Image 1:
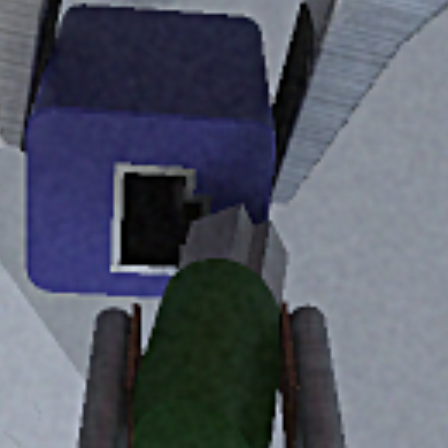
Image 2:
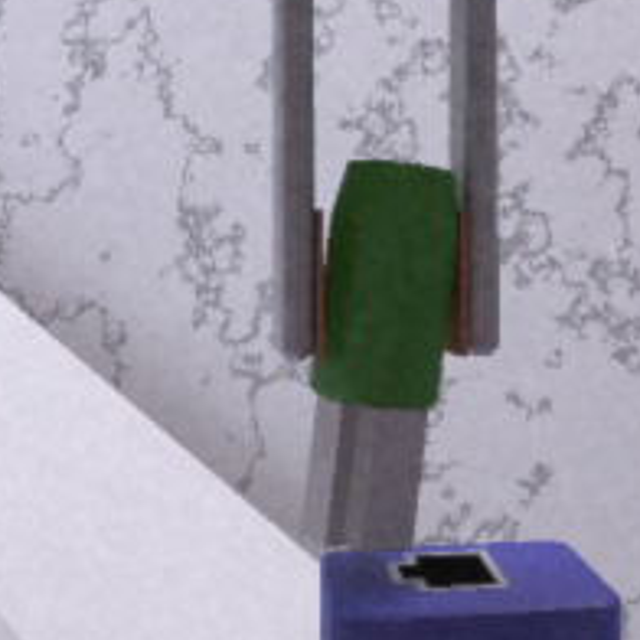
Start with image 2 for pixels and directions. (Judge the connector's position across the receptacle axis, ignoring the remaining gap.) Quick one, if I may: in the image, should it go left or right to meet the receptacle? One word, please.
right
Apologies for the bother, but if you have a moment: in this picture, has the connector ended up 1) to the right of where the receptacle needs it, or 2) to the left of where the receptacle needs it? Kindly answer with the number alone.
2
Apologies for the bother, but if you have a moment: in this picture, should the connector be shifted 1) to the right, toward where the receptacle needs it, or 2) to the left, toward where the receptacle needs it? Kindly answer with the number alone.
1
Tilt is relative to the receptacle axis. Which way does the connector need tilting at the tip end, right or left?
Right
